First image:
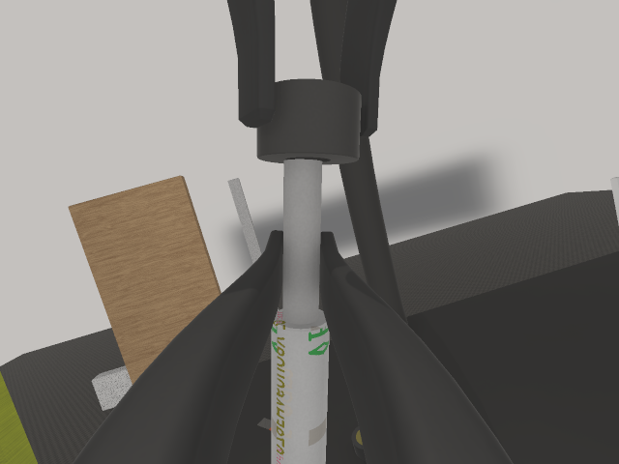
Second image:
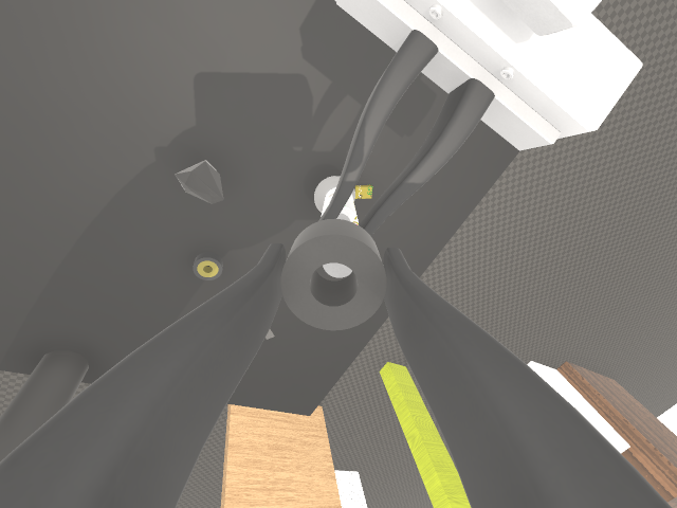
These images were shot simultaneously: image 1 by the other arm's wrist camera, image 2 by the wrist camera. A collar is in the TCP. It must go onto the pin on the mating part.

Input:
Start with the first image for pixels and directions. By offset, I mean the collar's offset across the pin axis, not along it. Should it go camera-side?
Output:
Yes.

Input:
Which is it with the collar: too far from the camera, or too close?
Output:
Too far from the camera, 0.8 mm.

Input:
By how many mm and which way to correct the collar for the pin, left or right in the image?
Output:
1.5 mm left

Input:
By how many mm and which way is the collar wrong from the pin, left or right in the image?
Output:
1.5 mm right

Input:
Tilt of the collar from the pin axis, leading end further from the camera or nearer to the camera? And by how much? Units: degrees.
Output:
0 deg
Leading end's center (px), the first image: [308, 159]
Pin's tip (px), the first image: [303, 161]
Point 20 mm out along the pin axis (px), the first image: [304, 92]
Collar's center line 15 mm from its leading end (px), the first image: [308, 108]
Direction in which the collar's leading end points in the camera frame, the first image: [-0.02, 0.99, 0.13]
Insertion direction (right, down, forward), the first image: [-0.02, 0.99, 0.13]
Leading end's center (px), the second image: [334, 262]
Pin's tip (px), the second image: [339, 262]
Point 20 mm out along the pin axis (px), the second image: [339, 288]
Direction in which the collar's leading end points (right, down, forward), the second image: [0.00, -0.35, 0.94]
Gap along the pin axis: 0.6 mm
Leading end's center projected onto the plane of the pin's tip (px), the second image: [334, 261]
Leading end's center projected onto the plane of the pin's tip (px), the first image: [308, 161]
